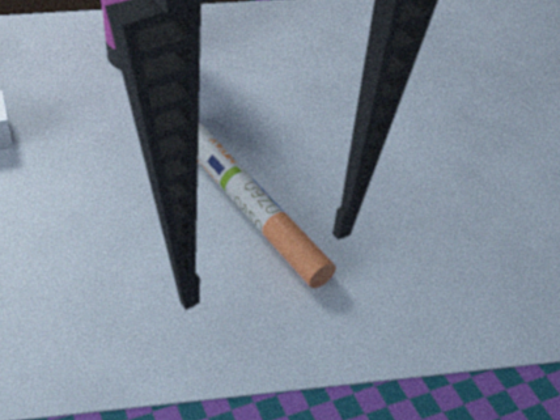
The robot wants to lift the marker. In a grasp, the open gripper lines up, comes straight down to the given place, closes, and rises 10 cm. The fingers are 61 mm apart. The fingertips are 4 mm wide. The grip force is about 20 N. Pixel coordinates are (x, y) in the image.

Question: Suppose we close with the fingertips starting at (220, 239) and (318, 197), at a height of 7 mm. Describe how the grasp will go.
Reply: It's held firmly, and lifts cleanly.
